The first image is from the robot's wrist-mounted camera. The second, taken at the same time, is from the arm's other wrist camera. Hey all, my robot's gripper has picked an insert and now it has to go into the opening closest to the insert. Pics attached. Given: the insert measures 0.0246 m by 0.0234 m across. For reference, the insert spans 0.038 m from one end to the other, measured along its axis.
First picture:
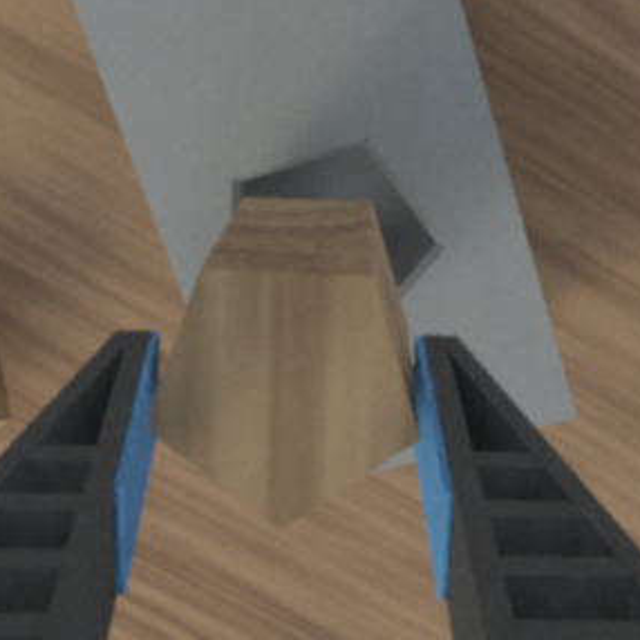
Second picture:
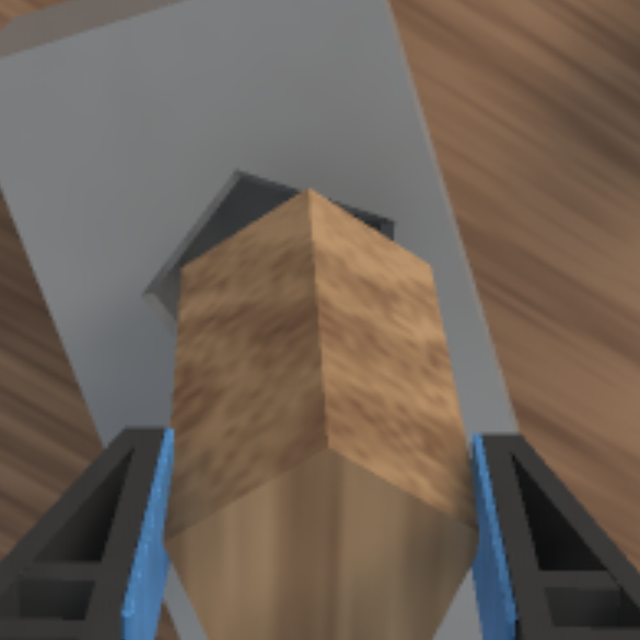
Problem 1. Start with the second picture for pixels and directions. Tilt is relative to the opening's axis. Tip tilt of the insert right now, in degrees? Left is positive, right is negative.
+4°
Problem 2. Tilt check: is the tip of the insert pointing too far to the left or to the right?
left
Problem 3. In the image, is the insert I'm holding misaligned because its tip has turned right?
No
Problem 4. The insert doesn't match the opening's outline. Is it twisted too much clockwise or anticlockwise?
clockwise
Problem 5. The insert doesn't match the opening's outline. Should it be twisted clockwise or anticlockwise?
anticlockwise
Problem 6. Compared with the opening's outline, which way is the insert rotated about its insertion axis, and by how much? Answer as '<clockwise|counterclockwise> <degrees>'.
clockwise 19
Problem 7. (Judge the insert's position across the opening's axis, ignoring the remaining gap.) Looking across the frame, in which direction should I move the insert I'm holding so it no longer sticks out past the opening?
To the left.
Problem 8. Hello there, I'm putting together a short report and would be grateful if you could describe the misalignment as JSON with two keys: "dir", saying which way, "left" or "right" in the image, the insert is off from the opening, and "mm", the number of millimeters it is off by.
{"dir": "right", "mm": 2.7}
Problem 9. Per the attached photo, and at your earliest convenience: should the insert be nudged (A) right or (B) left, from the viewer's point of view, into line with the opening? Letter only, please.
B
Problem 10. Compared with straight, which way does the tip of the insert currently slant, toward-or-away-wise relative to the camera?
Toward the camera
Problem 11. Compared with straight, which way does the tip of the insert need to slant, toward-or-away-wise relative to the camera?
Away from the camera
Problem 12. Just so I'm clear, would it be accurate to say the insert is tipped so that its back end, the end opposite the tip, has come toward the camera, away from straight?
No
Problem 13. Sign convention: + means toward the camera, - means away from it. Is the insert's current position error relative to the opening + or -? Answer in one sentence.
The error is +.
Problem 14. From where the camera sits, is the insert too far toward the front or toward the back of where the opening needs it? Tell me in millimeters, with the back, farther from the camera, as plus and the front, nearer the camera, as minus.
-2.7 mm
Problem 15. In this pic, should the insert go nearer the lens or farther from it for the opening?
Farther
